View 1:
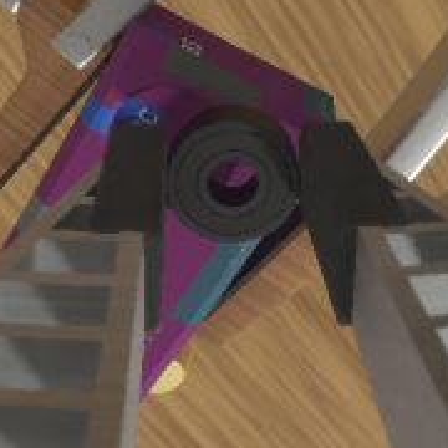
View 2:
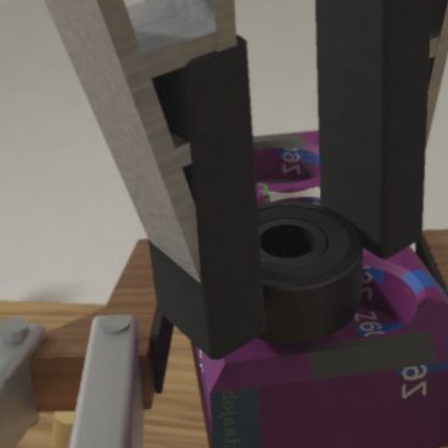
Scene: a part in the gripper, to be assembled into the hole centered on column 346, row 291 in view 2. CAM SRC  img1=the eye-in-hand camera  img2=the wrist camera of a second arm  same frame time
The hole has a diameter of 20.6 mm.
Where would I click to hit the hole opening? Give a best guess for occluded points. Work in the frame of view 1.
x=168, y=148
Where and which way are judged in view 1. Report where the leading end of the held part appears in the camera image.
x=231, y=164
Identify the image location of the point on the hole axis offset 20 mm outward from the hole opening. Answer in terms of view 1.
x=150, y=206
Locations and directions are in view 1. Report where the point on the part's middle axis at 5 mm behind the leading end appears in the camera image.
x=232, y=175
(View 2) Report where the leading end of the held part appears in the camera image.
x=287, y=292
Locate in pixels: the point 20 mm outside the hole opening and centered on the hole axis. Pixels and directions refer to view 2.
x=345, y=166
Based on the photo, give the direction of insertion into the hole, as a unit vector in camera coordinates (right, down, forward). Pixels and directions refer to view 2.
[0.04, 0.95, 0.30]
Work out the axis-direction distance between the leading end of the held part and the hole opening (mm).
3.7
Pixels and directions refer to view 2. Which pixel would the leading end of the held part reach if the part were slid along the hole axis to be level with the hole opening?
x=288, y=315
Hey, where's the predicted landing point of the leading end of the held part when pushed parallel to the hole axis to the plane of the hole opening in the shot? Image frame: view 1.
x=233, y=154
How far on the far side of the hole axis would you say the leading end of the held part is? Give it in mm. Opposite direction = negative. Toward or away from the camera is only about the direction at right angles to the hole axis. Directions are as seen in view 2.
-6.5
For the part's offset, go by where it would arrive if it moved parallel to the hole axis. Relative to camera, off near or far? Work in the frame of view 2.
Near
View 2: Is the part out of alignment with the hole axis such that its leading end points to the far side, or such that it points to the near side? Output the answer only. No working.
Far side
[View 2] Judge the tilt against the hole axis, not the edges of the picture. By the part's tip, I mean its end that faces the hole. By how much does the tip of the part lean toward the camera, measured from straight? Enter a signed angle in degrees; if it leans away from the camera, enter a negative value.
-8°
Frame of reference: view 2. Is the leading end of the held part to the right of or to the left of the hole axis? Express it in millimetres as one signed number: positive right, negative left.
-8.4
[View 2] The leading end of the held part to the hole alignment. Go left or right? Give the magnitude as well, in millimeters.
8.4 mm right
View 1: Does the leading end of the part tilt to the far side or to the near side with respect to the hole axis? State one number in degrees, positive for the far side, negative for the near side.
7
